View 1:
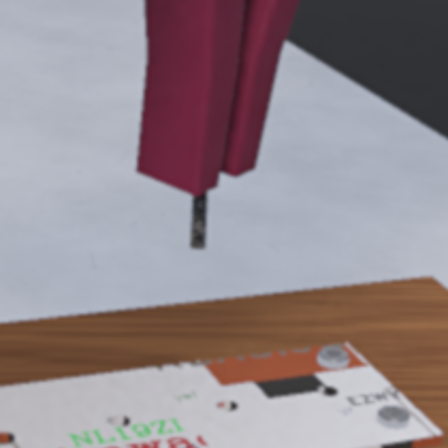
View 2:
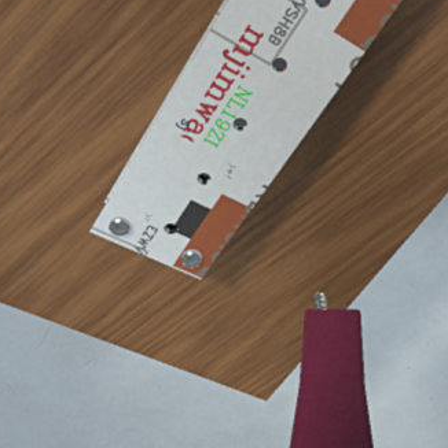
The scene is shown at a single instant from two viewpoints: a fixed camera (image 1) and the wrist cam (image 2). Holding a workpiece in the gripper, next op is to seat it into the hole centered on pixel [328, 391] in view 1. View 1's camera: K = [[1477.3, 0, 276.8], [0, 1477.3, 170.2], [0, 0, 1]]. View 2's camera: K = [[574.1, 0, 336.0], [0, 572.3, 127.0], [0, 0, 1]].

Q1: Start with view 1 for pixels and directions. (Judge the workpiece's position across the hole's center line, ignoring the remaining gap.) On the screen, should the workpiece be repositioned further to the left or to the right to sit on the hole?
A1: It should be repositioned further to the right.

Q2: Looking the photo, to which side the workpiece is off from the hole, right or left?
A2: Left

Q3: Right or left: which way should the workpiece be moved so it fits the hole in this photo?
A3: right

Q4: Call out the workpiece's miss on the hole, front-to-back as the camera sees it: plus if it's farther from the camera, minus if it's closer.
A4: +33 mm

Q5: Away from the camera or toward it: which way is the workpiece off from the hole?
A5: away

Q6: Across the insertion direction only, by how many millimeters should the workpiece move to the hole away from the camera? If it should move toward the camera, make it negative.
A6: -33 mm

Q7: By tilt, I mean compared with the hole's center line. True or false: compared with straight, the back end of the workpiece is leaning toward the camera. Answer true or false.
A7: false

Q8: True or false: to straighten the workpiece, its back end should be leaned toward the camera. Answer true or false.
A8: true
